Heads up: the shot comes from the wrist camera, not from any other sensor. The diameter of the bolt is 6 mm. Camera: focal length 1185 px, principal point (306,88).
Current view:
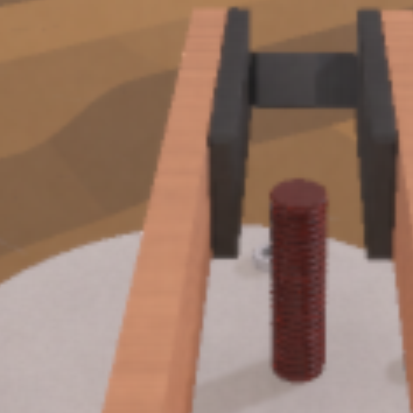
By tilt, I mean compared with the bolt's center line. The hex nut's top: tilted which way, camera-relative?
Away from the camera.
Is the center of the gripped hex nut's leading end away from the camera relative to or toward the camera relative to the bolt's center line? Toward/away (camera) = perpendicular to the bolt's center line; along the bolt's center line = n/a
Toward
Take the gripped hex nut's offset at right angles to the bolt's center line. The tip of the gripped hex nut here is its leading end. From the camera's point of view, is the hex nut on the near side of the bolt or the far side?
The near side.
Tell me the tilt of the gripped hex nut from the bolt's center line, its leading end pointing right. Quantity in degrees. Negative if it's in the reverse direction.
0
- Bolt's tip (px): (298,192)
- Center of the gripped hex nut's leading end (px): (302,108)
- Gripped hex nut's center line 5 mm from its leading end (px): (303,54)
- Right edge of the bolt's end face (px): (327,192)
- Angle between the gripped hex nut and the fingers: 116°
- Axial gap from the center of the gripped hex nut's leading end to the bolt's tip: 11 mm
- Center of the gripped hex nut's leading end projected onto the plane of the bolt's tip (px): (302,209)
